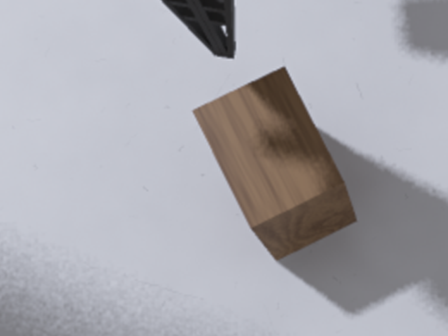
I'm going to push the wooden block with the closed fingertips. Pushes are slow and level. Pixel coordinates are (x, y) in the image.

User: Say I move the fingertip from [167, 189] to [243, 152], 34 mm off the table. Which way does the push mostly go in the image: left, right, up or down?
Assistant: right

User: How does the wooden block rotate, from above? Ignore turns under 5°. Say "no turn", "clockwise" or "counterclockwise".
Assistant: clockwise
